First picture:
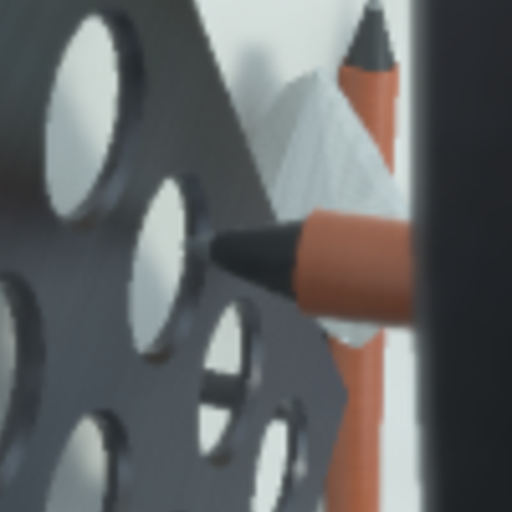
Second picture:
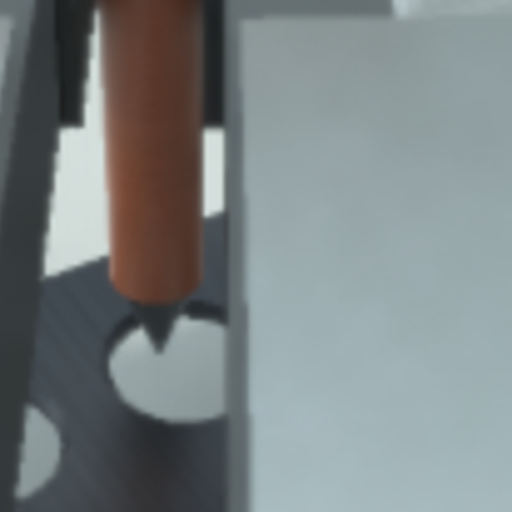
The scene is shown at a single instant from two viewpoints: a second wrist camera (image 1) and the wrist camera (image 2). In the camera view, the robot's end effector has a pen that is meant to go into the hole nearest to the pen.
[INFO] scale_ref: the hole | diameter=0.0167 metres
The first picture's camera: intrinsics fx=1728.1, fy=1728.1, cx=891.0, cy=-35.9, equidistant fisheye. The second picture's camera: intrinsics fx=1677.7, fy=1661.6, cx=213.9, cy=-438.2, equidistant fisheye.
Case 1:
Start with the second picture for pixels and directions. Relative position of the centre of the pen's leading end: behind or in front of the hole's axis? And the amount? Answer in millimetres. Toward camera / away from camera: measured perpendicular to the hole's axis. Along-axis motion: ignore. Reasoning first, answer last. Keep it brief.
The second picture: leading end at [159, 350], hole at [185, 358]
The first picture: leading end at [183, 244], hole at [171, 268]
Let g be the gap along the axis, d the offset away from the second picture's camera, and s the offset to the right in the second picture
s ≈ -2.9 mm
In the second picture it looks 0.8 mm out along the axis: 0.65 g + 0.76 d + 0.01 s = 0.8
In the first picture it looks 0.7 mm out along the axis: 0.93 g + 0.31 d + 0.2 s = 0.7
Solving: g = 1.4 mm, d = -0.1 mm
Final answer: in front, 0.1 mm

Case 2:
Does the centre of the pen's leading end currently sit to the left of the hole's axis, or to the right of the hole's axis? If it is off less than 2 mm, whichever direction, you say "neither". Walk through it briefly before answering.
Leading end at [159, 350], hole at [185, 358]
Gap along the axis ≈ 1.4 mm
Pushed straight in, it lands at [159, 358]
Its miss has a component of 26.4 px to the left
Scale that way ≈ 9.12 px/mm
Offset = 26.4 / 9.12 = 2.9 mm
Final answer: left

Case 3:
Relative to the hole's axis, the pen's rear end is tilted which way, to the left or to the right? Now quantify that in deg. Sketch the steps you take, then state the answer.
Leading end at [159, 350]
30 mm back along its center line: [153, 148]
If it were straight, that would be at [162, 157]
The difference has a component of 9.7 px to the left
At about 10.14 px/mm, that's 9.7 / 10.14 = 1.0 mm
Its rear end leans asin(1.0 / 30) = 2° that way, so its leading end points to the right
Final answer: left, 2°
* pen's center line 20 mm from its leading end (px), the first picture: [390, 273]
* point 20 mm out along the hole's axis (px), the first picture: [373, 308]
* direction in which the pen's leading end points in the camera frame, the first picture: [-0.99, -0.10, -0.03]
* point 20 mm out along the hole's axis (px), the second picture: [189, 236]
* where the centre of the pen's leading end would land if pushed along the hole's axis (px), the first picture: [170, 241]
